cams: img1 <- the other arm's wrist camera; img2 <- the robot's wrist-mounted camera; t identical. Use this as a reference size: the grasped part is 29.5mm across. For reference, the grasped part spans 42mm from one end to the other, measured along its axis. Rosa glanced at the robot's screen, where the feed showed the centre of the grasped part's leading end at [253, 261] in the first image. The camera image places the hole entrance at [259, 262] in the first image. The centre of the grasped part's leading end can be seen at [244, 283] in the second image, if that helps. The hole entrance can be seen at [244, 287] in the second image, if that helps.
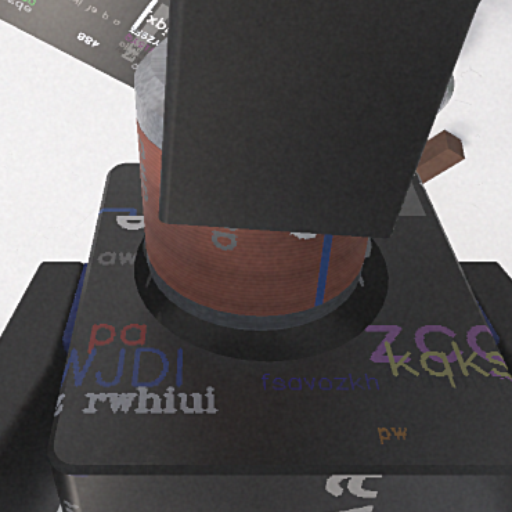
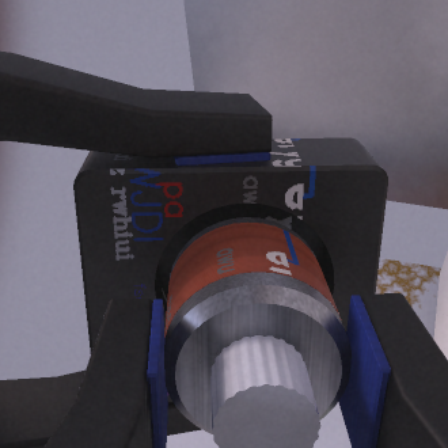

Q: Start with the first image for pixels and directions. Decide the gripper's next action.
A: It's lined up and straight, so guide it straight in.
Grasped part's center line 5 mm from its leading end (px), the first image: [254, 233]
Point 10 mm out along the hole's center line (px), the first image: [263, 205]
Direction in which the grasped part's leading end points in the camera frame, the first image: [0.00, 0.80, 0.60]
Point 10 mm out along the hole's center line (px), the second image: [248, 313]
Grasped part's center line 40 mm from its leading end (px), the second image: [264, 416]
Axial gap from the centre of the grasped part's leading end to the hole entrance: 0.2 mm
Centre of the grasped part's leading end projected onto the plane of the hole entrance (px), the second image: [244, 283]
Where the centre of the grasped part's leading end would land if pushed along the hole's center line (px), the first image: [253, 262]
